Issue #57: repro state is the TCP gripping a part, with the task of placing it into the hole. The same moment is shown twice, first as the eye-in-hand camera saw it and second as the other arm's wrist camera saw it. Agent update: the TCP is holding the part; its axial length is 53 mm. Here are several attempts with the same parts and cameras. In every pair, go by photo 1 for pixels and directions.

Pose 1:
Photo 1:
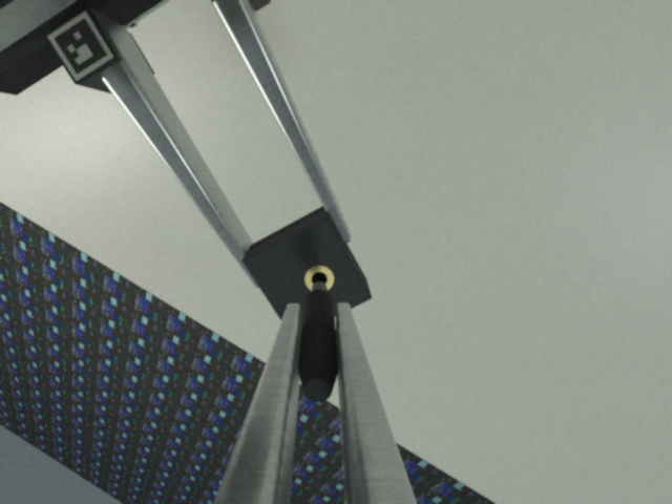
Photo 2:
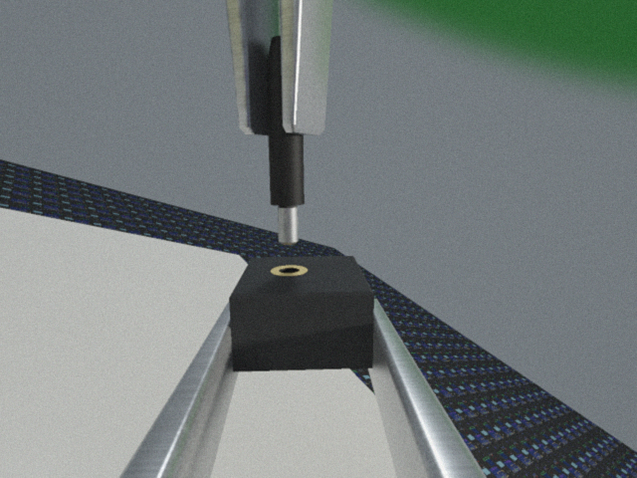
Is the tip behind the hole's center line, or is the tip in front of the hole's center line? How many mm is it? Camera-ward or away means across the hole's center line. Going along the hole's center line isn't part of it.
0.0 mm
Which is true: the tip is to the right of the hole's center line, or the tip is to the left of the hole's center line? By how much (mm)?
0.0 mm
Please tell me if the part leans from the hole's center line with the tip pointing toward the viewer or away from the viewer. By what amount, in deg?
0.0°
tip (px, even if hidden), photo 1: (319, 288)
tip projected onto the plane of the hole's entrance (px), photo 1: (319, 279)
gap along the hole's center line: 7.8 mm

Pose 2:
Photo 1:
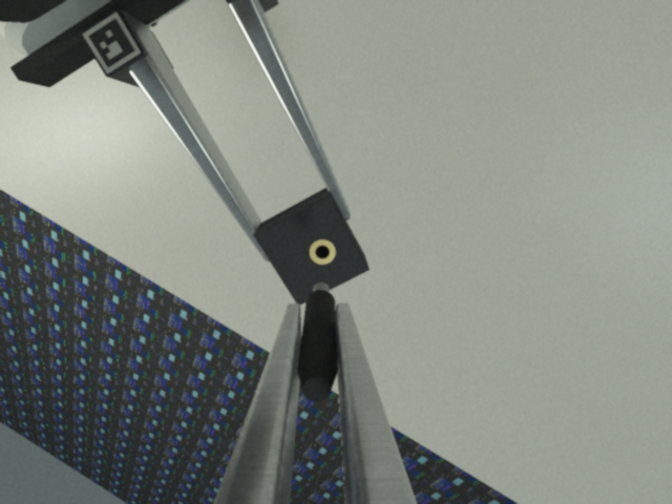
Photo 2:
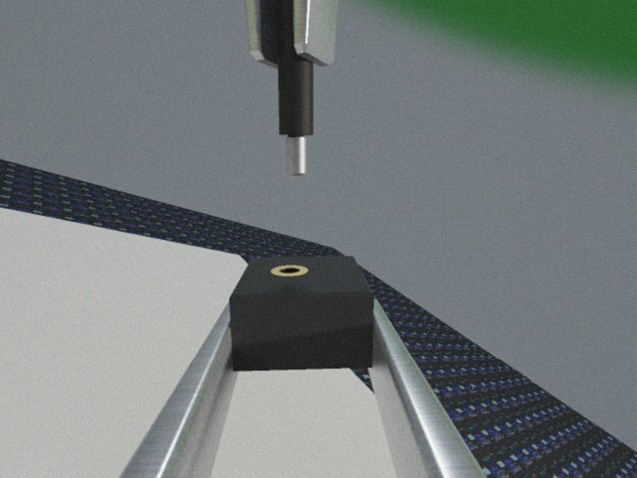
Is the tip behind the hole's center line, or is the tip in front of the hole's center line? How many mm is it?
behind, 4.3 mm
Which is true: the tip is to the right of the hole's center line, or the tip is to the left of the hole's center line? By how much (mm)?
left, 0.5 mm
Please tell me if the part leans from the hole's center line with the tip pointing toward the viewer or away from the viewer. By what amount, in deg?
away, 0.5°
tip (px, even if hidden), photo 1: (321, 289)
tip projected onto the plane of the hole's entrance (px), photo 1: (321, 262)
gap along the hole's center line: 26.2 mm

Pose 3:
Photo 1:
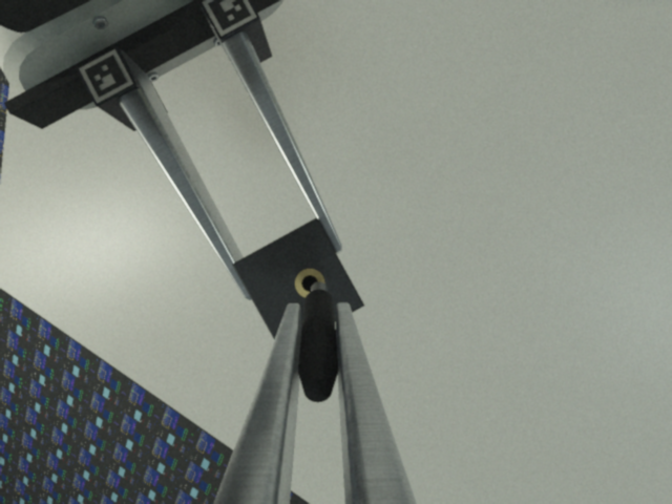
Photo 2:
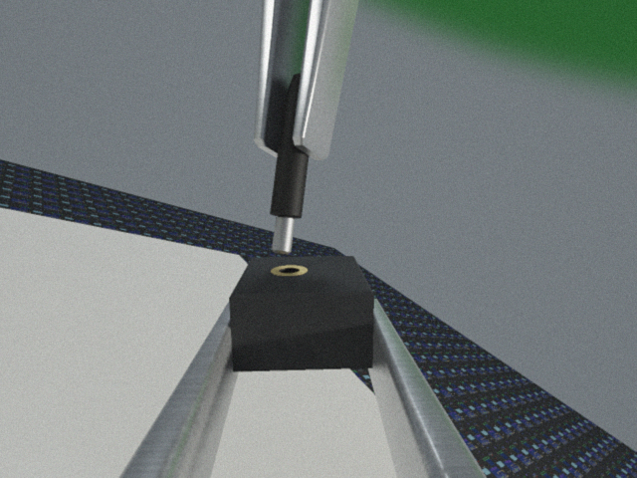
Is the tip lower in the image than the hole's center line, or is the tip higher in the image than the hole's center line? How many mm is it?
lower, 1.2 mm
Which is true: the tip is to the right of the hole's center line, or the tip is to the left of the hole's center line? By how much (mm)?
right, 3.3 mm
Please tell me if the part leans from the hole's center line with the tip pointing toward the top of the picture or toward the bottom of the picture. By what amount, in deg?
up, 17.1°
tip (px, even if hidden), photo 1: (319, 288)
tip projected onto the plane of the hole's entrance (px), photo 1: (319, 286)
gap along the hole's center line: 4.3 mm
